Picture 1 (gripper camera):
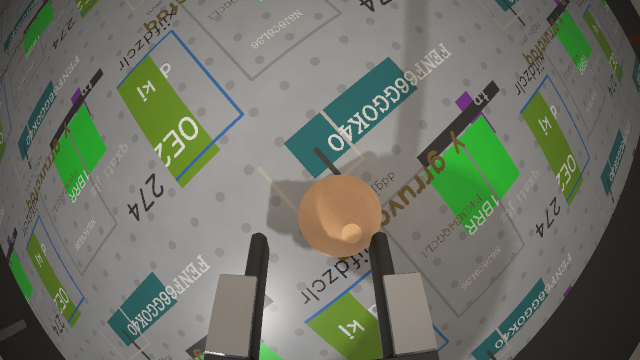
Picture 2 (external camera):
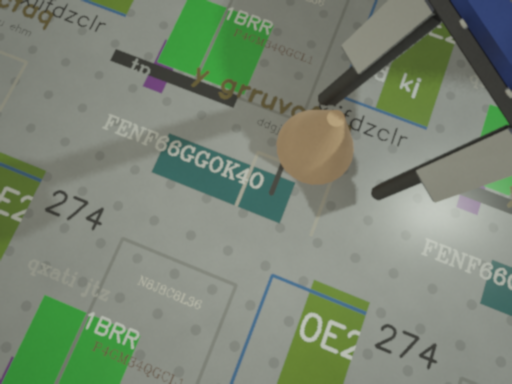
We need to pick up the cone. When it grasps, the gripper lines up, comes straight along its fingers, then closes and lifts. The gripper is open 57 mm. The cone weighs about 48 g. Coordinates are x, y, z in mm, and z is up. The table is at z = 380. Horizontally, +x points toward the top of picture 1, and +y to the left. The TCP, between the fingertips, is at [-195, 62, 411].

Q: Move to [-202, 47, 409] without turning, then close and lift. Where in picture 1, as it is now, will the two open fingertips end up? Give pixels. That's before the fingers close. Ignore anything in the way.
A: [295, 253] and [392, 251]

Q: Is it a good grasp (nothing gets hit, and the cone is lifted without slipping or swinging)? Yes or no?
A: No
